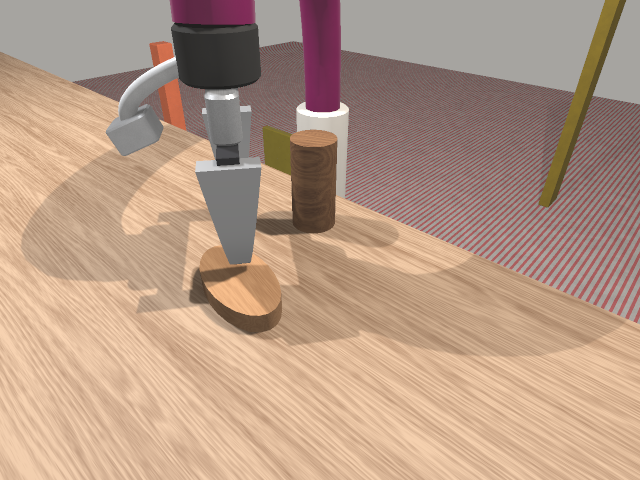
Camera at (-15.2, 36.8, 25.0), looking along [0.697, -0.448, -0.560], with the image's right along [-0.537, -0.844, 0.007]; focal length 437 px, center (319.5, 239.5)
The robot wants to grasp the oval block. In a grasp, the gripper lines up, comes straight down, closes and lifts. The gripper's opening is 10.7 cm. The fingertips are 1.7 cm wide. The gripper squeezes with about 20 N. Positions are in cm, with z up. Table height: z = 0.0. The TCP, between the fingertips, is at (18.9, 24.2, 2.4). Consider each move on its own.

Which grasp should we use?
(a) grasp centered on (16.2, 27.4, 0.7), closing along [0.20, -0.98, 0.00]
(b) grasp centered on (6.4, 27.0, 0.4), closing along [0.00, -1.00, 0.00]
(a)

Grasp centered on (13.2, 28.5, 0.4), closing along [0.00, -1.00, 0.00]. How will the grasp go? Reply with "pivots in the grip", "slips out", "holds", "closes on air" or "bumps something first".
holds

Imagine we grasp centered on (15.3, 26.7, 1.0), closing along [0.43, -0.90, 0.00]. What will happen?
It's held firmly, and lifts cleanly.

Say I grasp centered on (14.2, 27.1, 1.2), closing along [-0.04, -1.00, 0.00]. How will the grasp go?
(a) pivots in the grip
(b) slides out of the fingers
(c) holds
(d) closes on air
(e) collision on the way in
c

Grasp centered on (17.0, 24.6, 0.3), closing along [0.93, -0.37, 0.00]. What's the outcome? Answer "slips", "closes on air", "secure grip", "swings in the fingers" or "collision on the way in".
collision on the way in
